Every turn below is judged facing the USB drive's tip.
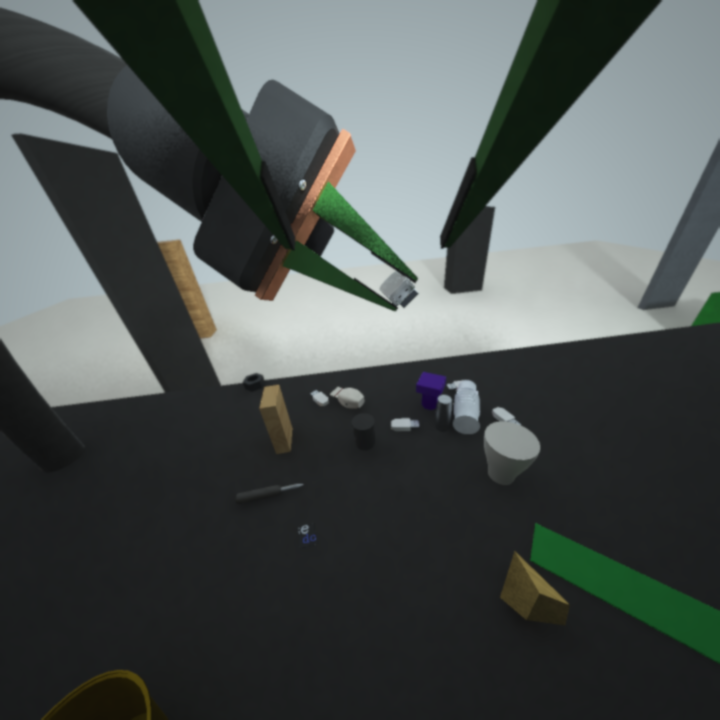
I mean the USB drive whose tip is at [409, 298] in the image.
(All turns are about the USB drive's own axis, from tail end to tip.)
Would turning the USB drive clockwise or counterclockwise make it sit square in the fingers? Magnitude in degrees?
counterclockwise, 9°
